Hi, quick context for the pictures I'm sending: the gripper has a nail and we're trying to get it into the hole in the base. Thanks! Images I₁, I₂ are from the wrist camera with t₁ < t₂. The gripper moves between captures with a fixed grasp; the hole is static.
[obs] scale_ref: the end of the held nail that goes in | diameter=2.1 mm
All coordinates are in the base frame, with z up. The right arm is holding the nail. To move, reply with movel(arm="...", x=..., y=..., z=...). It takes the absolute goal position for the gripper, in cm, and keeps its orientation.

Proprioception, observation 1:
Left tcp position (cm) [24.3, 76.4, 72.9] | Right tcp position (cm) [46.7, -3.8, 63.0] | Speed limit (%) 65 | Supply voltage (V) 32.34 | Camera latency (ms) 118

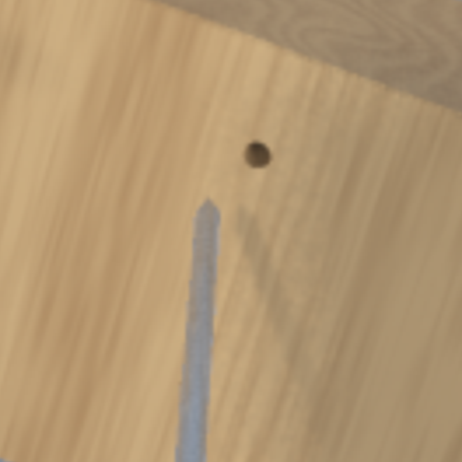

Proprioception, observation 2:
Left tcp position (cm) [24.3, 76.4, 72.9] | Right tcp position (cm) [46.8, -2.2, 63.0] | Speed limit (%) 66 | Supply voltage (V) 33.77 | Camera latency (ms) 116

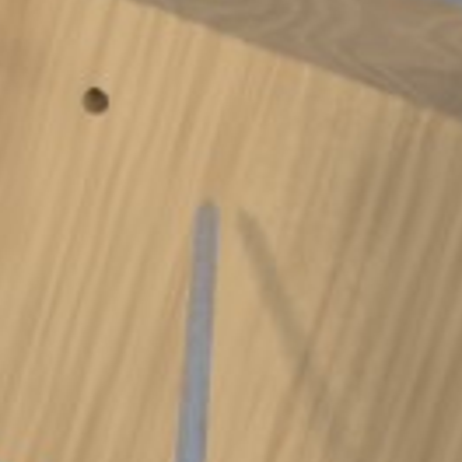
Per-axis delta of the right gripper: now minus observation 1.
[0.1, 1.6, 0.0]
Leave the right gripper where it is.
movel(arm="right", x=46.8, y=-2.2, z=63.0)
